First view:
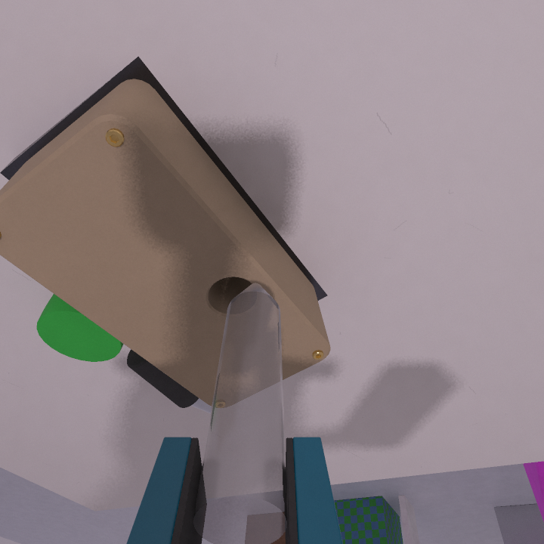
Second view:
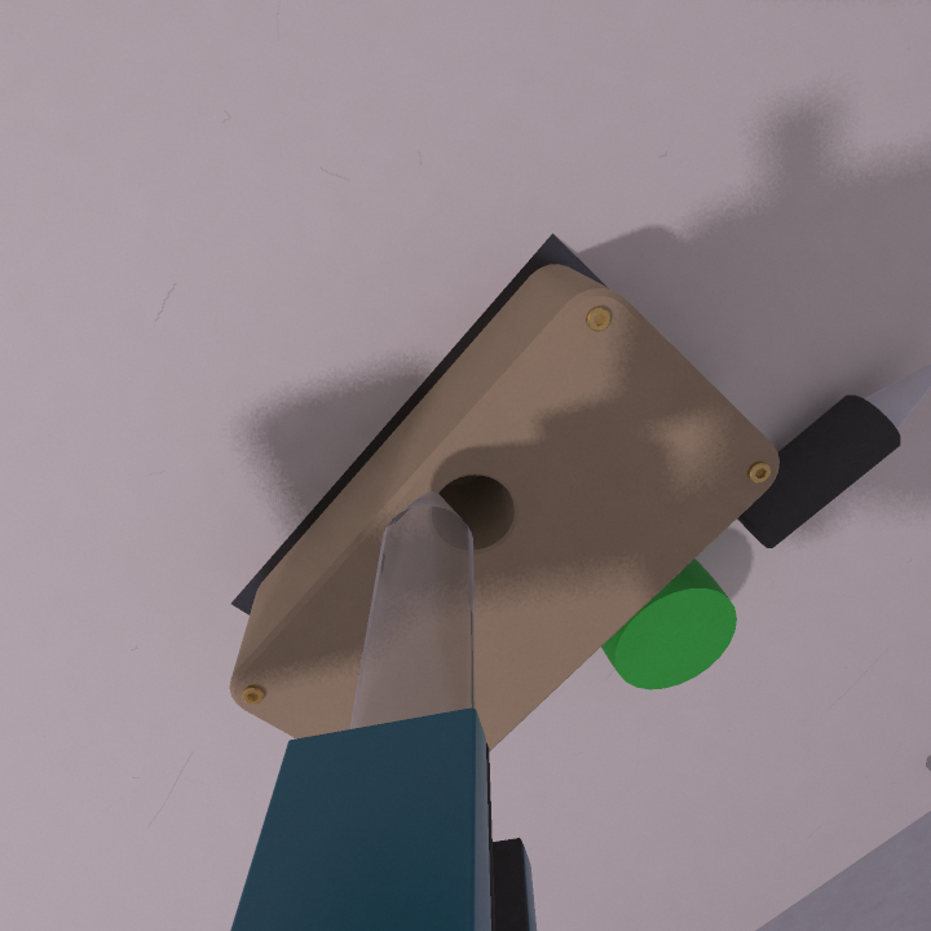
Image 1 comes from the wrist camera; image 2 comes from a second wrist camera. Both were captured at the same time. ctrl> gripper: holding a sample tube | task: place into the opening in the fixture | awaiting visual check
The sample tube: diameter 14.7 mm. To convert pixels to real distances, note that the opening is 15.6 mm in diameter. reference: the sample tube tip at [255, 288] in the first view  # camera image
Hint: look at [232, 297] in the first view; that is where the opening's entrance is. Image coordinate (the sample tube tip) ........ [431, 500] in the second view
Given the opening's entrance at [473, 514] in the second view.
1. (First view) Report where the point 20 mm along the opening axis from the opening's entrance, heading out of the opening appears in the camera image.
[234, 344]

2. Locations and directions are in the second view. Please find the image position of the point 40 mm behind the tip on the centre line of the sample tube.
[418, 667]

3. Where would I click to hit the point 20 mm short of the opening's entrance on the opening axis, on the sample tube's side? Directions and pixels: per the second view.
[488, 570]

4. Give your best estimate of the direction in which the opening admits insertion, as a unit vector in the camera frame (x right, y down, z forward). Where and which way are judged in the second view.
[-0.11, -0.38, 0.92]

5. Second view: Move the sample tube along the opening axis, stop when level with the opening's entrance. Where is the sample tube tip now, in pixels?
[430, 491]

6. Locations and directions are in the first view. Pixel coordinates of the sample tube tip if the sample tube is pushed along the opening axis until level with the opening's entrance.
[254, 280]

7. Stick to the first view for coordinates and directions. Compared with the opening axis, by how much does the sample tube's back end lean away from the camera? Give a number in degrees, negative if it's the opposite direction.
-7.9

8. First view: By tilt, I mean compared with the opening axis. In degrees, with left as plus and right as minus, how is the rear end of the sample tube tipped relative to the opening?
+5.4°

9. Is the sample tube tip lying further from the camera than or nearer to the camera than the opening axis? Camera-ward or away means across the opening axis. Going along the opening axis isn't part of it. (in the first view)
Nearer

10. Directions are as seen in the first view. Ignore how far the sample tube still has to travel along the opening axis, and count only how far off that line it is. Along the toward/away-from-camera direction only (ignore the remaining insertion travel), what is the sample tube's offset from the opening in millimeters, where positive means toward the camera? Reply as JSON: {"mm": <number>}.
{"mm": 6.3}

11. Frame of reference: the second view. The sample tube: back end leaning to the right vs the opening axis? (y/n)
No
